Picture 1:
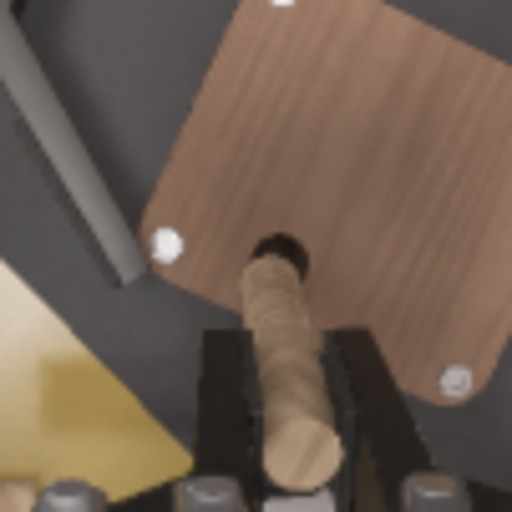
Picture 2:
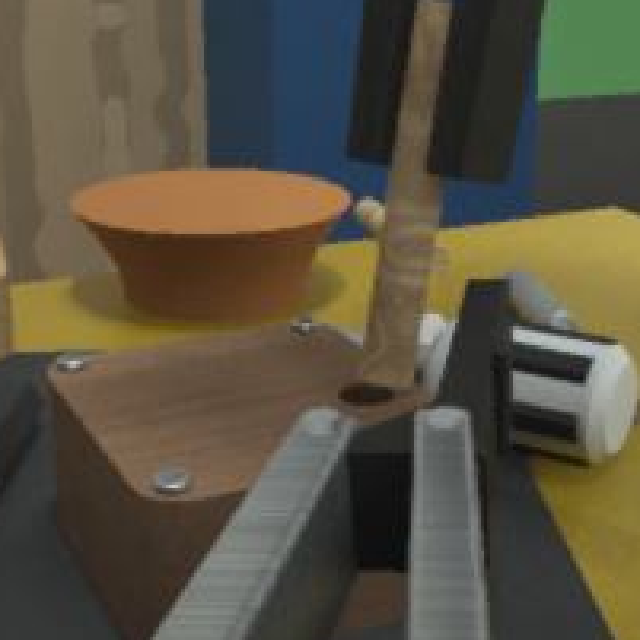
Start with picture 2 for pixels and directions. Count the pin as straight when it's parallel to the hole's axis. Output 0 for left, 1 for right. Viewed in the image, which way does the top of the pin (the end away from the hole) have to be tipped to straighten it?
0

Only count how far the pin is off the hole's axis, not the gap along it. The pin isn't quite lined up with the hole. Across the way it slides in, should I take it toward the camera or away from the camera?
toward

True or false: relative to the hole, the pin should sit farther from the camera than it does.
False

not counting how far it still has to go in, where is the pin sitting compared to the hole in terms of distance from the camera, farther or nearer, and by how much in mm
farther, 1.6 mm

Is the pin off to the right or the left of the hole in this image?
The right

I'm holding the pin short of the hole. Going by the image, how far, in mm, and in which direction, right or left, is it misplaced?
3.4 mm, right

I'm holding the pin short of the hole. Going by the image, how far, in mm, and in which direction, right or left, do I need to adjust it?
3.4 mm, left

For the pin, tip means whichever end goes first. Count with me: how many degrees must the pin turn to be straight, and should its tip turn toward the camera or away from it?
10 degrees, away from the camera.

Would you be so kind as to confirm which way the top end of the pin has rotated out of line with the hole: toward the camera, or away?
Away
